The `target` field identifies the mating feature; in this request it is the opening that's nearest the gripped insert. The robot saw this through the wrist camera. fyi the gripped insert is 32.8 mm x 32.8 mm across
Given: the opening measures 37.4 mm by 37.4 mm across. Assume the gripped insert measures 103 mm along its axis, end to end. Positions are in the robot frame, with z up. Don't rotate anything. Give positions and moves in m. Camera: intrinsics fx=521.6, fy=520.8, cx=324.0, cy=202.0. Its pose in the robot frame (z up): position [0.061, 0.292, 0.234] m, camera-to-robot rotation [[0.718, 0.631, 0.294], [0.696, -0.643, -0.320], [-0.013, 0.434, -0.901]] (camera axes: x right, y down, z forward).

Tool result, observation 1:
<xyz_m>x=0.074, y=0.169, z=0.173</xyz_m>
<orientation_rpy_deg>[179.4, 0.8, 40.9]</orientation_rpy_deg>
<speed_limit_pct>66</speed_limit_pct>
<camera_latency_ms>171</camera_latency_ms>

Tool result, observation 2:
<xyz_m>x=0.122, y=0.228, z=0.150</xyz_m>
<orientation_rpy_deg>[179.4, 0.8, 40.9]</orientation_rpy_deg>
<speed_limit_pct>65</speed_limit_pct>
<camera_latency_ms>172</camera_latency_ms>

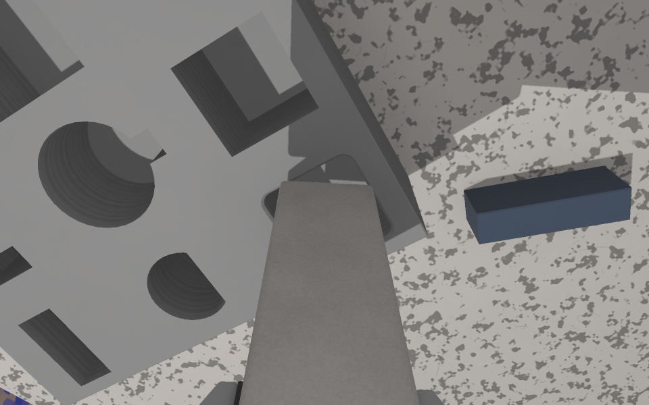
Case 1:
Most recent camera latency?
172 ms
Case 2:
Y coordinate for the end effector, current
0.228 m
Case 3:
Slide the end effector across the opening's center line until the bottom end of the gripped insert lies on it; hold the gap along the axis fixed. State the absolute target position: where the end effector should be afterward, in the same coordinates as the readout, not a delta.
x=0.123, y=0.229, z=0.150
